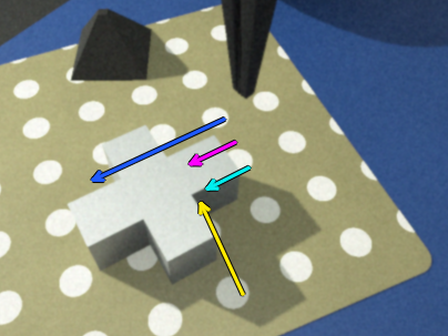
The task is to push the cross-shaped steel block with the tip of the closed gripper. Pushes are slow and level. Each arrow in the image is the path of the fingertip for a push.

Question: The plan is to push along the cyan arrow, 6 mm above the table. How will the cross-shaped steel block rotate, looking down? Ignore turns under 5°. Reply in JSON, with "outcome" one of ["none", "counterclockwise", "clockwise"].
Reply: {"outcome": "none"}
